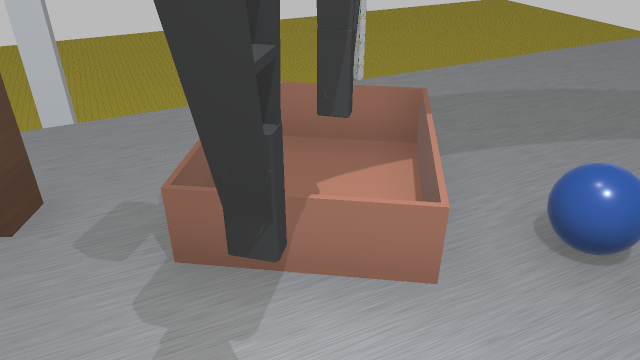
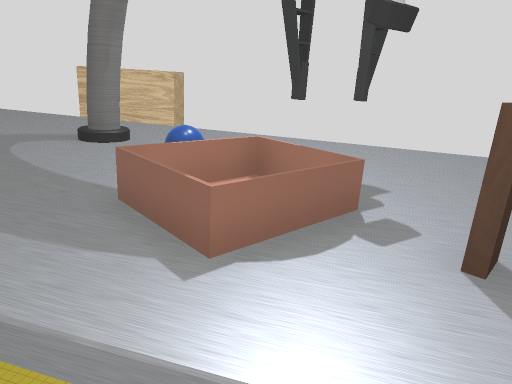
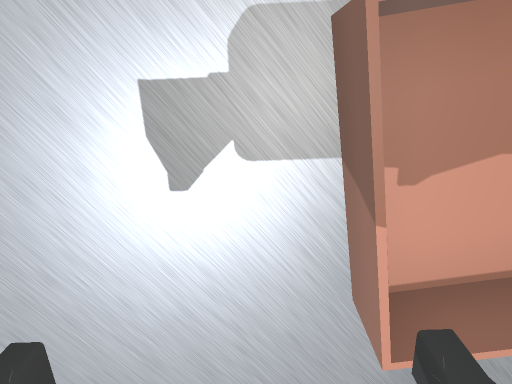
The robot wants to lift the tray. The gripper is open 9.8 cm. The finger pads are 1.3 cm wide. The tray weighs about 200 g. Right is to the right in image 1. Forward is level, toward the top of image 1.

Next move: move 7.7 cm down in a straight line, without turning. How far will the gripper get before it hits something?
About 5.0 cm
